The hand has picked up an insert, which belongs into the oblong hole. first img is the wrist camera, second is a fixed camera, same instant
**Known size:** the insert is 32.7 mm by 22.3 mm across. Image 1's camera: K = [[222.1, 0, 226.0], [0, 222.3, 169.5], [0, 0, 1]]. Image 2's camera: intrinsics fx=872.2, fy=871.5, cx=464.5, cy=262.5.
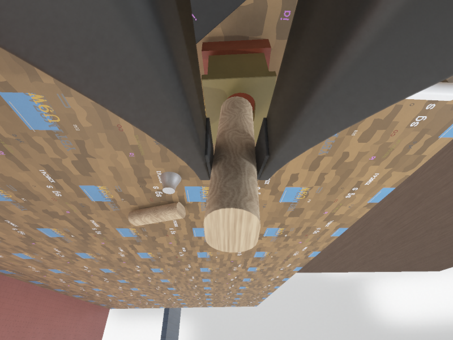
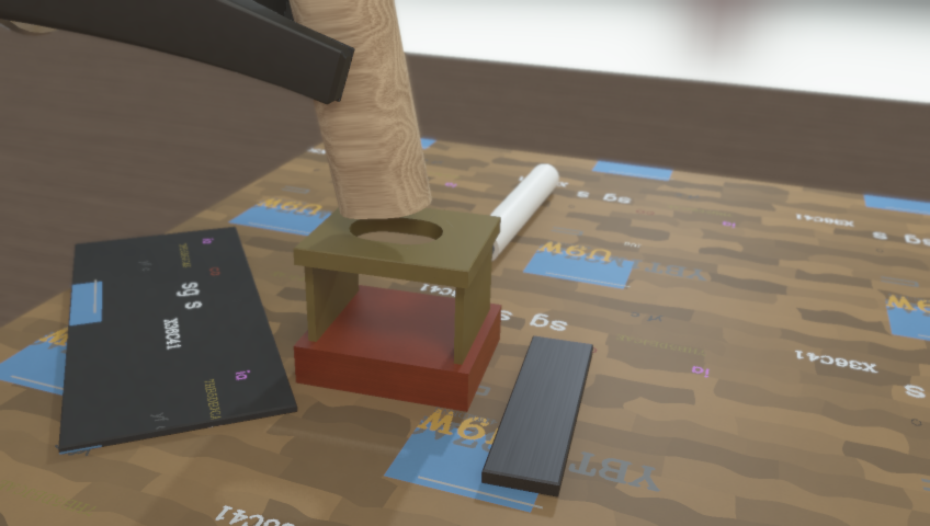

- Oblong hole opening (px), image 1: (239, 112)
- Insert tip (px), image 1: (236, 118)
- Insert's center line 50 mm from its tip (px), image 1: (234, 164)
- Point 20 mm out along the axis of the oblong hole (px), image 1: (241, 130)
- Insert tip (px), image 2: (385, 205)
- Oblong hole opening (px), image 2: (396, 229)
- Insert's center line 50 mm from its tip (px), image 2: (354, 61)
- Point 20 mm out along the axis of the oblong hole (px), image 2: (395, 175)
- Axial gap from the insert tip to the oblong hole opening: 10.0 mm
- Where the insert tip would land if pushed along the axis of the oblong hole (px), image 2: (385, 231)
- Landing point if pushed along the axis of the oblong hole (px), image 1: (235, 109)
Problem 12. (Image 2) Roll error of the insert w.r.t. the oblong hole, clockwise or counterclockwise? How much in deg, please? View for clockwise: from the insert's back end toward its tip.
Clockwise, 2°
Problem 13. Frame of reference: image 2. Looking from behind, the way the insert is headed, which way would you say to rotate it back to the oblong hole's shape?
Counterclockwise.
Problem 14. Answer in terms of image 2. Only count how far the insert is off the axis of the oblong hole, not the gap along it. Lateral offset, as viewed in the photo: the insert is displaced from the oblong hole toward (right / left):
Left
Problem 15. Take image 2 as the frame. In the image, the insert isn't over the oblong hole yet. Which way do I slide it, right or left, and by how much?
Right, 3.5 mm
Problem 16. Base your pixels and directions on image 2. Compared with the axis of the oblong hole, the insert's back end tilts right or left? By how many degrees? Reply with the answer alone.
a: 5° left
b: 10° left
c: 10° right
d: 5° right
b
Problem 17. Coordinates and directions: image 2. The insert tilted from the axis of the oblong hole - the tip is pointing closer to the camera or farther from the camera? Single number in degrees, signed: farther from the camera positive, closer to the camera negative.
0
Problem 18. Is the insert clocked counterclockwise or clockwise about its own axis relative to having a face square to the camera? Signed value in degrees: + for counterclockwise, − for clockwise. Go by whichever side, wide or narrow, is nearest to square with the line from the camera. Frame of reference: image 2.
-26
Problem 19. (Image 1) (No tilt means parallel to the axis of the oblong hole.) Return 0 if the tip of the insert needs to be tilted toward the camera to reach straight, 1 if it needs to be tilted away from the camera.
0
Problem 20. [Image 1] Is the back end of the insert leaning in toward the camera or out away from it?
toward
